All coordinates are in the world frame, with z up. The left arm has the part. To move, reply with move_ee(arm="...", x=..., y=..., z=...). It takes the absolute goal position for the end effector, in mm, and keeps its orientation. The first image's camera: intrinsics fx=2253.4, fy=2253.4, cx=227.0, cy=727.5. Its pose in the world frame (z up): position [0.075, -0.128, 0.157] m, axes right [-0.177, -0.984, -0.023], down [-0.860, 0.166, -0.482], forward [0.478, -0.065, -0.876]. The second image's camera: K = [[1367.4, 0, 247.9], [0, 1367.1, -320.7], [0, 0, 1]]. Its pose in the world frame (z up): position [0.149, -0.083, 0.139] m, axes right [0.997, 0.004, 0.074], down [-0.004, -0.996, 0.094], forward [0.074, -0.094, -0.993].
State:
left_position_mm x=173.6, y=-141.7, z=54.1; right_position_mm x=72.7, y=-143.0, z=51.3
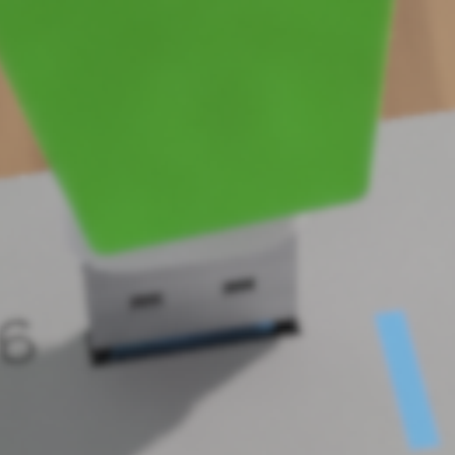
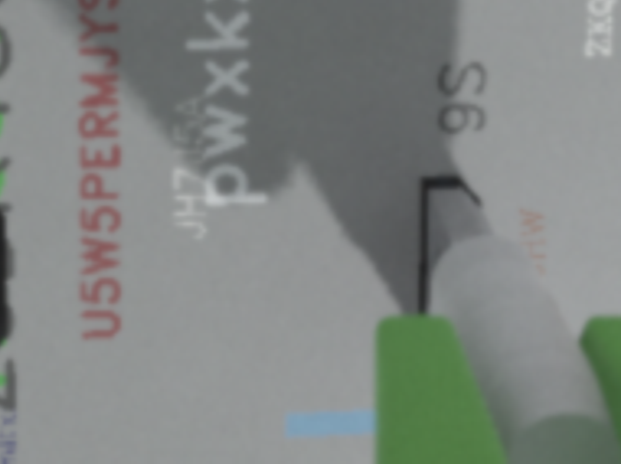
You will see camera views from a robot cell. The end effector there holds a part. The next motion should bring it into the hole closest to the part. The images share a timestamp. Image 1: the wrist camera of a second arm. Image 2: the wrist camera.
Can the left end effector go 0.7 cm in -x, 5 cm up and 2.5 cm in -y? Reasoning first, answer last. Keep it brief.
Now at x=173.6, y=-141.7, z=54.1
Move by x=-7.0, y=-25.0, z=50.0
x: 173.6 - 7.0 = 166.6
y: -141.7 - 25.0 = -166.7
z: 54.1 + 50.0 = 104.1
=> move_ee(arm="left", x=166.6, y=-166.7, z=104.1)
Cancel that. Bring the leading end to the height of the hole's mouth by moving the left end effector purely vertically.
move_ee(arm="left", x=173.6, y=-141.7, z=52.5)
